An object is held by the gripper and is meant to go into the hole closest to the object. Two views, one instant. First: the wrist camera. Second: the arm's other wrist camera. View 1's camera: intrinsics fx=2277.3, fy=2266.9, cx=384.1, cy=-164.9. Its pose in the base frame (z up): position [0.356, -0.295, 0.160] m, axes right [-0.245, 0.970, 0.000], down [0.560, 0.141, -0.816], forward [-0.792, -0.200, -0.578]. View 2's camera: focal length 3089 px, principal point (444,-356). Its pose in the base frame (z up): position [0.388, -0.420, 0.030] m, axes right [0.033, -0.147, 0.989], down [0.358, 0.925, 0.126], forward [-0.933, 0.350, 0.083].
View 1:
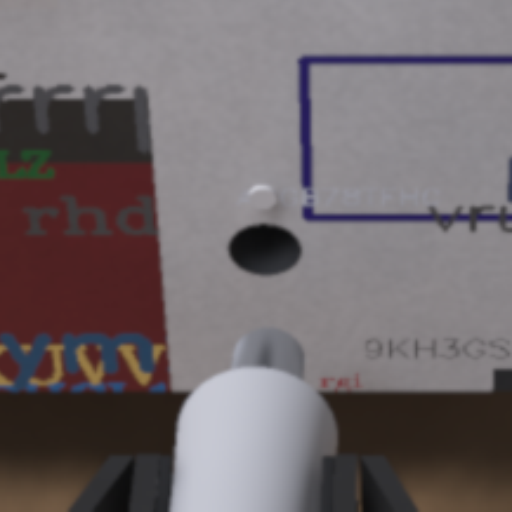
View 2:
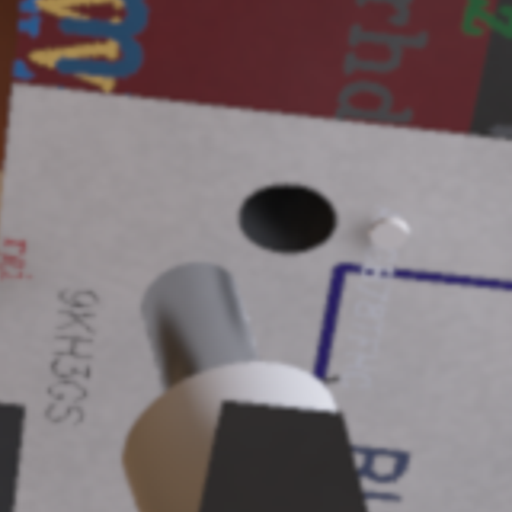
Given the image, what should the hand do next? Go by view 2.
Tilt the object's back end 16° left, pivoting on its leading end. Move the object 5 mm right. Then guide it straight in.
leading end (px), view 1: (269,357)
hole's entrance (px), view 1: (264,249)
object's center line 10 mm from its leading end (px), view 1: (257,437)
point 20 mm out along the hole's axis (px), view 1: (252,471)
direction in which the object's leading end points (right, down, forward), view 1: [0.03, -0.33, 0.94]
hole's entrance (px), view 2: (287,219)
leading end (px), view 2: (188,296)
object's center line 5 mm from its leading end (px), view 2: (209,367)
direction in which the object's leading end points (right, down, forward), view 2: [-0.27, -0.56, 0.78]
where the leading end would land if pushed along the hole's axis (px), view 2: (196,214)
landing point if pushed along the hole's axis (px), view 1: (272,296)
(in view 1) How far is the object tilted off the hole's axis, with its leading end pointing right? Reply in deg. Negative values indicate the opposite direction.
+3
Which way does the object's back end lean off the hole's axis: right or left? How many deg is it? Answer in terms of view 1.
3° left
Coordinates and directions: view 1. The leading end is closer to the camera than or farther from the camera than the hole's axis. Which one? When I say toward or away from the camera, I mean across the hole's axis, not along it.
farther
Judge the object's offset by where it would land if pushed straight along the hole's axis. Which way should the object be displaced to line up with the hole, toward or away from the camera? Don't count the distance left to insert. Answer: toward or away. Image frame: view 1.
toward
